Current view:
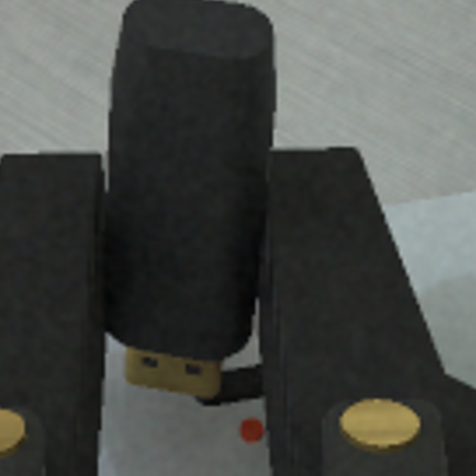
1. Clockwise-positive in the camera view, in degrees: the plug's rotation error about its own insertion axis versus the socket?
16°

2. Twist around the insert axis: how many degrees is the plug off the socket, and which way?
16°, clockwise

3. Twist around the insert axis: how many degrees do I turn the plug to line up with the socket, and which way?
16°, counterclockwise

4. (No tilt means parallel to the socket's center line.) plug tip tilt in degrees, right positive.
-11

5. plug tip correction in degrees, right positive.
11

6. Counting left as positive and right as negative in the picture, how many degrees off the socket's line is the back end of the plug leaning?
-11°

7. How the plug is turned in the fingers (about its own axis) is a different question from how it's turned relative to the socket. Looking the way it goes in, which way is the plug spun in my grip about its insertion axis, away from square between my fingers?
Clockwise

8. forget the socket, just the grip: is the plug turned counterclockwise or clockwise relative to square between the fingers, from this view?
clockwise

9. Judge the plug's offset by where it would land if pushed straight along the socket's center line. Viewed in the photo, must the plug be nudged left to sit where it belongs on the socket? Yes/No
No

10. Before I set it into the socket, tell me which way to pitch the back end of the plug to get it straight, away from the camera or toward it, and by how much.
Toward the camera by 8°

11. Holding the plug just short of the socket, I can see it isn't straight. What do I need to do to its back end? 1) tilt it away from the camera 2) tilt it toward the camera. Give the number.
2
